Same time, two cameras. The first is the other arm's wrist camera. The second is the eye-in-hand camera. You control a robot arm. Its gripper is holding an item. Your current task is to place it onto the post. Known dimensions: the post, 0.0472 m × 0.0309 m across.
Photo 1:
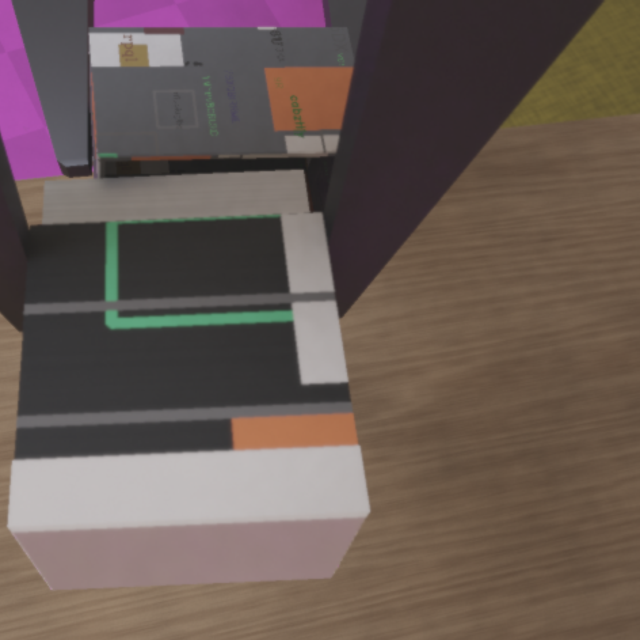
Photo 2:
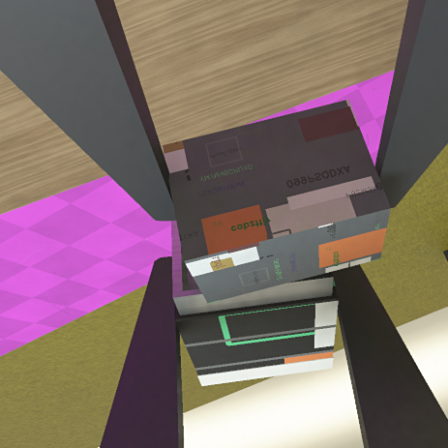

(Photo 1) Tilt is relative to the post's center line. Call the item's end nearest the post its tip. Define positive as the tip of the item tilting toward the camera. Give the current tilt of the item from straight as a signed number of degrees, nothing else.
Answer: -8
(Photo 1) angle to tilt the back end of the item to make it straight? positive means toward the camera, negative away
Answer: -8°
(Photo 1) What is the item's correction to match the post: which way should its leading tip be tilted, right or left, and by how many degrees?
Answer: Left, 3 degrees
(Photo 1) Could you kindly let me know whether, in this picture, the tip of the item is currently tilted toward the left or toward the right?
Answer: The tip is tilted toward the right.
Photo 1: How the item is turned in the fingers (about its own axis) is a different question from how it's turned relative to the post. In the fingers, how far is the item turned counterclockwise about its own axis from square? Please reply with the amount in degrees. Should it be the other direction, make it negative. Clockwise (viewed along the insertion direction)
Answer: 11
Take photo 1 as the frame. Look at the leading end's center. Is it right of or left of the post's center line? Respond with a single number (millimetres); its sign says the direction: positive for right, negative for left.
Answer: 10.0
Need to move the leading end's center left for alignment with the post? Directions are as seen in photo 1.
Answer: yes
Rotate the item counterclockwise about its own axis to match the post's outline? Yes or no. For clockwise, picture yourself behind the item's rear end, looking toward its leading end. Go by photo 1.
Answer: no
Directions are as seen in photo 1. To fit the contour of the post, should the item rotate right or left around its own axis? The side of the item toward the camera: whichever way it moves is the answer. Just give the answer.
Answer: left
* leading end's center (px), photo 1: [224, 207]
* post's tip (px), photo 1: [176, 230]
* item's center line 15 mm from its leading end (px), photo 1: [216, 146]
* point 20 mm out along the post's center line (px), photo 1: [173, 155]
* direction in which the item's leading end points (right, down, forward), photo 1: [0.10, 0.94, -0.34]
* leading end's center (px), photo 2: [280, 229]
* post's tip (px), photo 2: [248, 244]
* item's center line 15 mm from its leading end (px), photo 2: [276, 204]
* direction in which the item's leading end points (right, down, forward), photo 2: [0.07, 0.42, 0.90]
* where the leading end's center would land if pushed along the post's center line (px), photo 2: [280, 239]
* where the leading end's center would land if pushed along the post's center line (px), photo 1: [226, 228]
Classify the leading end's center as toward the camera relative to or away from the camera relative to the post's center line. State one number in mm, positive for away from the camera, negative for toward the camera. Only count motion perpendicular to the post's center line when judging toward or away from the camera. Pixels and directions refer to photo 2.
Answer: 0.3
